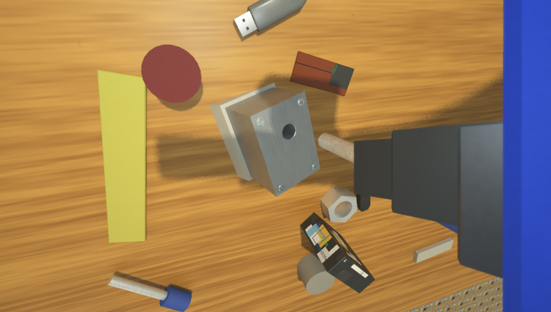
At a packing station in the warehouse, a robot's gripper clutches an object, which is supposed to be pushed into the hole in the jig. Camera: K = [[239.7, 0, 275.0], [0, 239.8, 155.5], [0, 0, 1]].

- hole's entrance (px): (289, 131)
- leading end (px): (324, 140)
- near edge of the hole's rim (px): (283, 129)
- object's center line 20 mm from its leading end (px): (349, 151)
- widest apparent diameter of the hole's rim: 16 px
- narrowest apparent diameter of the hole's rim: 12 px
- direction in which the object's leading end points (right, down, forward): [-0.43, -0.33, 0.84]
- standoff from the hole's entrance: 34 mm
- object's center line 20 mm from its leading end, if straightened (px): (352, 149)
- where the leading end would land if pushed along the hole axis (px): (289, 128)

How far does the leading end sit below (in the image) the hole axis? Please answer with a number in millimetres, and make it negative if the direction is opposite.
-2

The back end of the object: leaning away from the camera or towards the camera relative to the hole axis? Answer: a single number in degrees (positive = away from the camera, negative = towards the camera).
-6

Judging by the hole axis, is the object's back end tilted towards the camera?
yes

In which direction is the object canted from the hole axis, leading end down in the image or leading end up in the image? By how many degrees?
up, 4°
